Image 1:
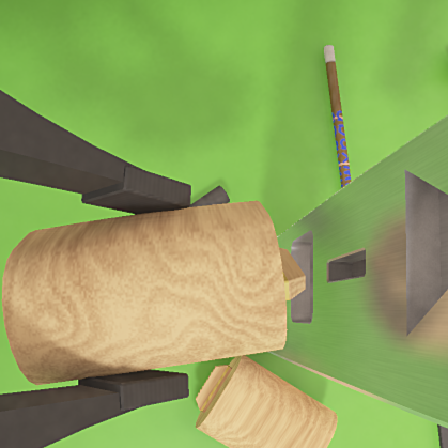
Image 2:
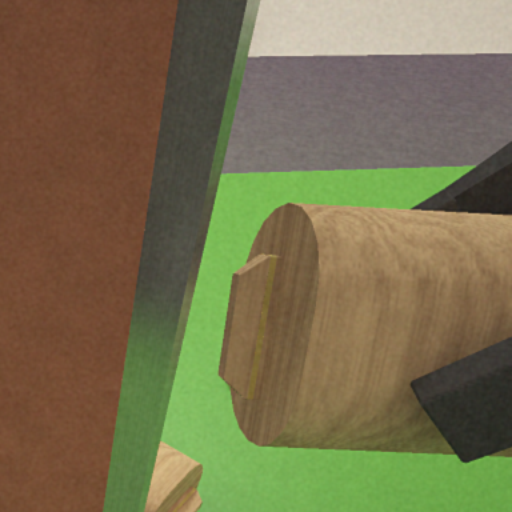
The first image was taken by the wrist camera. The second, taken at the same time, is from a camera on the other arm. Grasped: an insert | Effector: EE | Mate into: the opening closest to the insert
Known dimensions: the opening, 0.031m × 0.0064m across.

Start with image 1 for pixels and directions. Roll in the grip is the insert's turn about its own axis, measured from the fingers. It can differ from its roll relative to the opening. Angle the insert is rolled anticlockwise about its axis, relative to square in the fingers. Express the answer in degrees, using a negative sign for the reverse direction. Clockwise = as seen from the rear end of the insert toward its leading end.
-25.9
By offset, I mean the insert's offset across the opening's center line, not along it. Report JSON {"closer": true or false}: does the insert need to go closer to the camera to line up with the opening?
{"closer": true}
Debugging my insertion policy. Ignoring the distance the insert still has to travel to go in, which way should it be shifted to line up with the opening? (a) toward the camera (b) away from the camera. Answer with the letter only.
a
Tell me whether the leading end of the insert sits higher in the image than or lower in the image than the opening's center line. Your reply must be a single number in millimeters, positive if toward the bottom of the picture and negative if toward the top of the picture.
+0.6
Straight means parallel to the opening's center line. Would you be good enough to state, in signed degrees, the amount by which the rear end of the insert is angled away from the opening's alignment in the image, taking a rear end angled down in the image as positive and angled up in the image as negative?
+8.2°
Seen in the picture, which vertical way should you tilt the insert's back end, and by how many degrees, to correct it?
Up, 8.2°
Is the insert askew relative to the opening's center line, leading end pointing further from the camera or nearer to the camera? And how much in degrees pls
1.7° nearer
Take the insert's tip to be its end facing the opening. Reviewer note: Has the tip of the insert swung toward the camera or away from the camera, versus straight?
The tip has swung 1.7° toward the camera.
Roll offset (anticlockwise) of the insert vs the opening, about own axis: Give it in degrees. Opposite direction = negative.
-25.8
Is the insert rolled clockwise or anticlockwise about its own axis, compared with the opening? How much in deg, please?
25.8° clockwise
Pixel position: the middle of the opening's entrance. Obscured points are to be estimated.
[343, 267]
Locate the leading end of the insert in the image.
[295, 267]
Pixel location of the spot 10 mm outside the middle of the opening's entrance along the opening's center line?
[309, 266]
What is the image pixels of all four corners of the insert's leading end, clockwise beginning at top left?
[286, 249], [305, 275], [305, 289], [287, 261]
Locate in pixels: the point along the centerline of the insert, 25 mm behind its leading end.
[208, 278]
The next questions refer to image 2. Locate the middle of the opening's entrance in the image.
[173, 296]
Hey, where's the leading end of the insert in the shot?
[228, 326]
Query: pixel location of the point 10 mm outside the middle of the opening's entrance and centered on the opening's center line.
[222, 300]
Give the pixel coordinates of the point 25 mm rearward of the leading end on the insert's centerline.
[343, 332]
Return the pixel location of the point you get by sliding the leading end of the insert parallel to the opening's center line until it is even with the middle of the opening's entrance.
[168, 321]
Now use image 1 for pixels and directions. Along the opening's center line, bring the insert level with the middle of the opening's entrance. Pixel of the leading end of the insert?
[336, 269]
